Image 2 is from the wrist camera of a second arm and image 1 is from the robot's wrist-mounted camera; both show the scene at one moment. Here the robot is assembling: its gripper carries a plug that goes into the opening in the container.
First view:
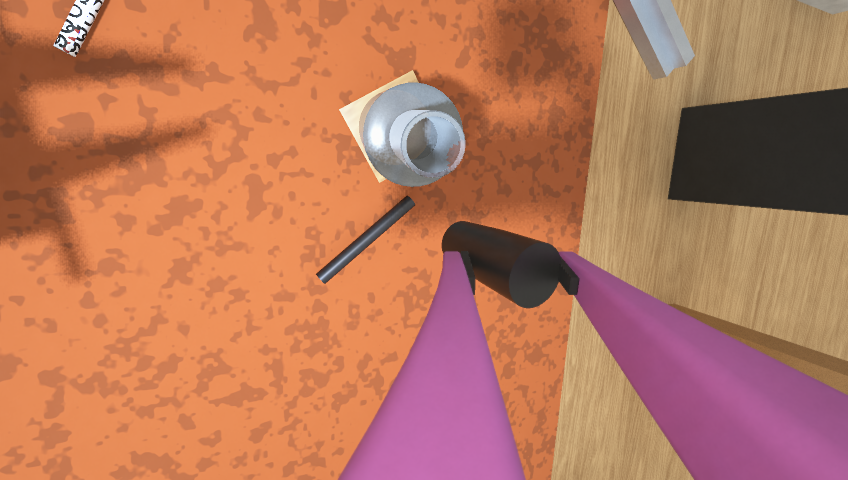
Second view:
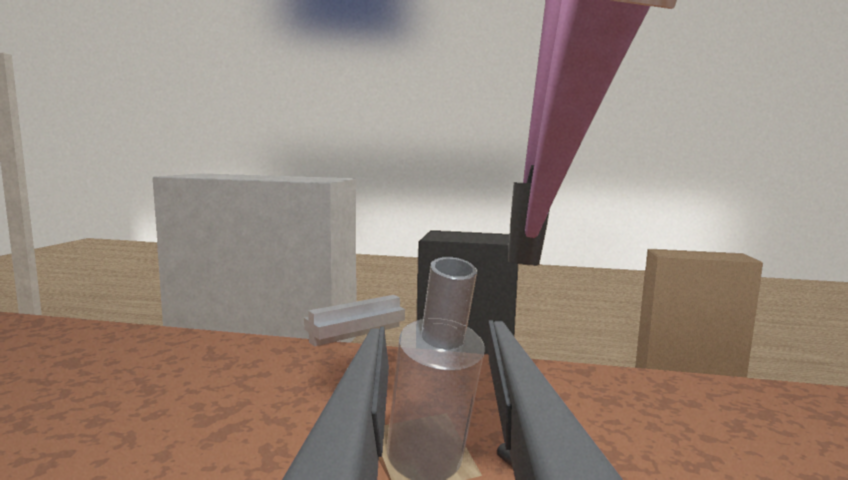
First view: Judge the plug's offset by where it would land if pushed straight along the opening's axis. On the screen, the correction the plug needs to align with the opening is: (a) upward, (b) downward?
(a) upward

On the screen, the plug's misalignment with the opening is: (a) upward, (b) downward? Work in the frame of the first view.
(b) downward

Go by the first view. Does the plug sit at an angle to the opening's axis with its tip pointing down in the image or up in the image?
down

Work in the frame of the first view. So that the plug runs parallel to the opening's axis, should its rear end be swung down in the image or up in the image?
down

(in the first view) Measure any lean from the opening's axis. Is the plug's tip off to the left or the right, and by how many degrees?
The left, 18°

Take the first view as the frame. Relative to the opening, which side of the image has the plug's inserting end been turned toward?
Left
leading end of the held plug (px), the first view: (460, 242)
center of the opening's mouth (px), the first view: (433, 145)
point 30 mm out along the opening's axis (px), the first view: (454, 154)
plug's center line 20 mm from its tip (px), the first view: (493, 256)
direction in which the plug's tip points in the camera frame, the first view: [-0.47, -0.24, 0.85]
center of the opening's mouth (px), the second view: (453, 267)
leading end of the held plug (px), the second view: (523, 262)
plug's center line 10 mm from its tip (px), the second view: (526, 243)
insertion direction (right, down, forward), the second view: [-0.12, 0.91, 0.40]
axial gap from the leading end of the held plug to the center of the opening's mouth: 4 mm
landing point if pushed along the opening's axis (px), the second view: (522, 269)
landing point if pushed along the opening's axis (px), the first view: (457, 239)

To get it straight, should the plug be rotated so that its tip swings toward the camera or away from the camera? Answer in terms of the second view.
Away from the camera

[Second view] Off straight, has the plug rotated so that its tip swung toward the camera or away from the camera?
Toward the camera
